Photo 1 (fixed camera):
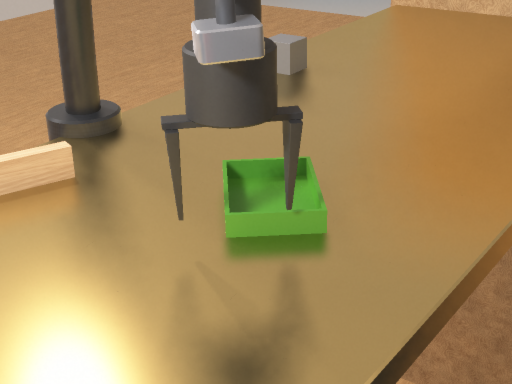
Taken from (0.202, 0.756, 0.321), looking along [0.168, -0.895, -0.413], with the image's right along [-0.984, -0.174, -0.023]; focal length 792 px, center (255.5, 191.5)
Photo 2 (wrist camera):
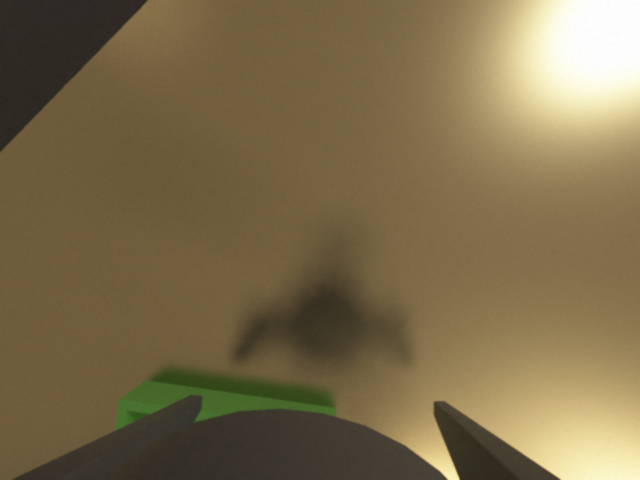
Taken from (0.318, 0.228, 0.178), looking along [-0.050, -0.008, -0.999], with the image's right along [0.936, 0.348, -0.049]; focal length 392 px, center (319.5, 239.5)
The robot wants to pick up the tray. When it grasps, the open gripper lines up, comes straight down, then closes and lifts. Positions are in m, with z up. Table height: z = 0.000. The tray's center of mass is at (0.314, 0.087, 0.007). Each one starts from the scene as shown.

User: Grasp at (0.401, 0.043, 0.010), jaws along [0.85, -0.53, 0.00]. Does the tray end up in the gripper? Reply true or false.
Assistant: false

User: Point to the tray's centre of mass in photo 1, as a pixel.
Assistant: (271, 198)

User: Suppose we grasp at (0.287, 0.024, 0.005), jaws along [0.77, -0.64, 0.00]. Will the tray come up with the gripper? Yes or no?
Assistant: No

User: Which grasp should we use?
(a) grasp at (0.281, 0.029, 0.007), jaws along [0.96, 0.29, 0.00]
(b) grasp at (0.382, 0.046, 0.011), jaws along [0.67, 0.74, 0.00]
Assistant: (a)

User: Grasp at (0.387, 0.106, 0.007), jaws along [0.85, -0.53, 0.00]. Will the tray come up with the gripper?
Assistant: No

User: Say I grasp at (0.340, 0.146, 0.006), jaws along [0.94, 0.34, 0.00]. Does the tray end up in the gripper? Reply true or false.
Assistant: true

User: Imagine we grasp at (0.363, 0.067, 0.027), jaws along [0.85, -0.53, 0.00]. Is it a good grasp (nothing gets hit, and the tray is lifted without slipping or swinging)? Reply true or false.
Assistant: false

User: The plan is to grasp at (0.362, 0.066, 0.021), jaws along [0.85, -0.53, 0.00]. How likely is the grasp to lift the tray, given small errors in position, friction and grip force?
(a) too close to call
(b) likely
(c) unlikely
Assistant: a
